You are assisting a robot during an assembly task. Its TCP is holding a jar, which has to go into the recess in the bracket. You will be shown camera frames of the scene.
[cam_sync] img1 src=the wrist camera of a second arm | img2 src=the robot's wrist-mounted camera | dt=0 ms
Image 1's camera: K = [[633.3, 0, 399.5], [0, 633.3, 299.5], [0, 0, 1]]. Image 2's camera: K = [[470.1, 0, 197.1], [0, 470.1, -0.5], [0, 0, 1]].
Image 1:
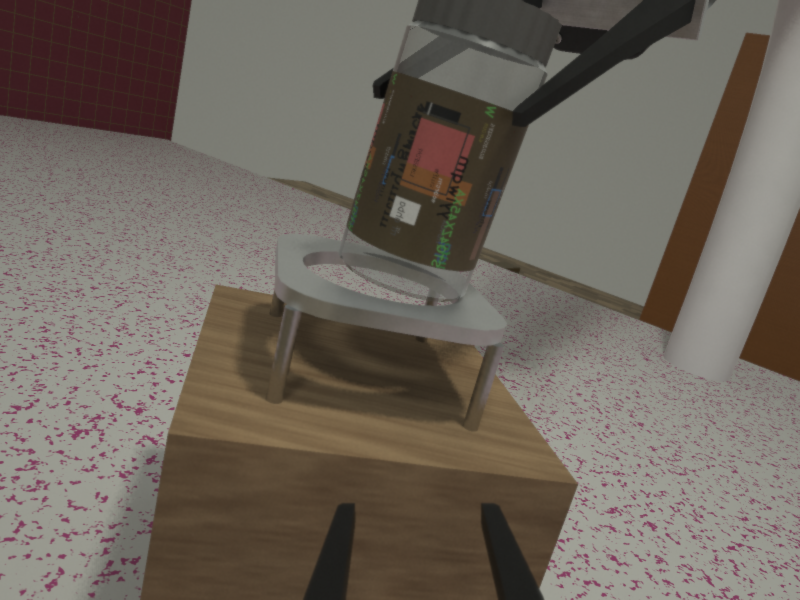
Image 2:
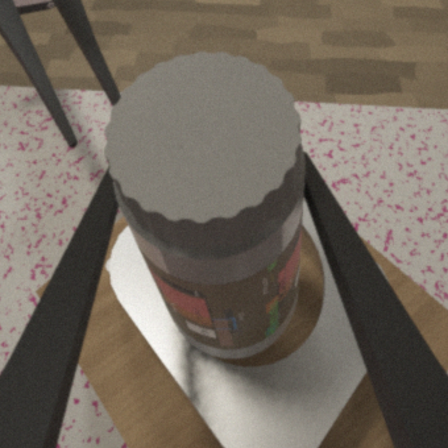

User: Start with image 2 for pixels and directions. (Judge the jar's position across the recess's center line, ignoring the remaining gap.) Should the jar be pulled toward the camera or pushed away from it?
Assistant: pushed
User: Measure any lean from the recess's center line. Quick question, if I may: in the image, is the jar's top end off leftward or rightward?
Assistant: It is off 4.5° leftward.
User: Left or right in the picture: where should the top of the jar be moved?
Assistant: Right
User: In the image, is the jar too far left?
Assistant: Yes
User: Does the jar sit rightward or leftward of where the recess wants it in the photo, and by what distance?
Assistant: Leftward, 5 mm
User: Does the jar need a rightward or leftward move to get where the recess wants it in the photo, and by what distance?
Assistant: Rightward, 5 mm
